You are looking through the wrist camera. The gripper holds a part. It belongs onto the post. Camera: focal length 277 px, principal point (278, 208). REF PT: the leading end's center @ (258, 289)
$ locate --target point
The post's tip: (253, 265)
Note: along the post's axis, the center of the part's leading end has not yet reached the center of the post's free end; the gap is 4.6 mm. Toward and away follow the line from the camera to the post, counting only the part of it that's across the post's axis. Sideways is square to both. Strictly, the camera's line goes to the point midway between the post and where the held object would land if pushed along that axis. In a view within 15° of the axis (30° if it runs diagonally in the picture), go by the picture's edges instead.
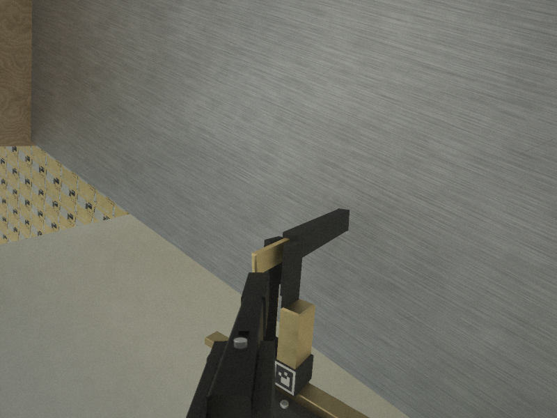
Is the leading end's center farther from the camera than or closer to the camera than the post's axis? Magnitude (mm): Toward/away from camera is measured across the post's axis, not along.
0.1 mm closer
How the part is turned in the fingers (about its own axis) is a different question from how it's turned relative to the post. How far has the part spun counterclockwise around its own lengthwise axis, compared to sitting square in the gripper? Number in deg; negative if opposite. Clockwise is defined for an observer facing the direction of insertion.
-1
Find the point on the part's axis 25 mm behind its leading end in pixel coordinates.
(253, 318)
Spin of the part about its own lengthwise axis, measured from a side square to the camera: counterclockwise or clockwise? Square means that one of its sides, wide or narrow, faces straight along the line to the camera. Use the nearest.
counterclockwise
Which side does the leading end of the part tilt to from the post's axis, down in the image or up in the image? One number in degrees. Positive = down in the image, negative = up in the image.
-19
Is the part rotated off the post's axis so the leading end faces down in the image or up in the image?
up
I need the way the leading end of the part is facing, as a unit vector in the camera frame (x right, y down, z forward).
[0.03, -0.21, 0.98]
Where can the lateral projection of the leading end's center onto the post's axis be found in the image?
(247, 267)
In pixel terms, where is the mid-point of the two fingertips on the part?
(245, 358)
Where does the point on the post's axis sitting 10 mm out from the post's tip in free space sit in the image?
(240, 271)
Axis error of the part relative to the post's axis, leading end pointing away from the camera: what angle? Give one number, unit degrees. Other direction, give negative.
29
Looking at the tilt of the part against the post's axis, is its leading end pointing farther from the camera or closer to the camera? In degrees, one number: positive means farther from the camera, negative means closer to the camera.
29
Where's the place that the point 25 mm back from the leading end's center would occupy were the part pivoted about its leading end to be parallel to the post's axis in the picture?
(222, 312)
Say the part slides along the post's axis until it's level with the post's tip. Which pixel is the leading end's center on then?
(264, 286)
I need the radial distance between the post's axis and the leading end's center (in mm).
12.4
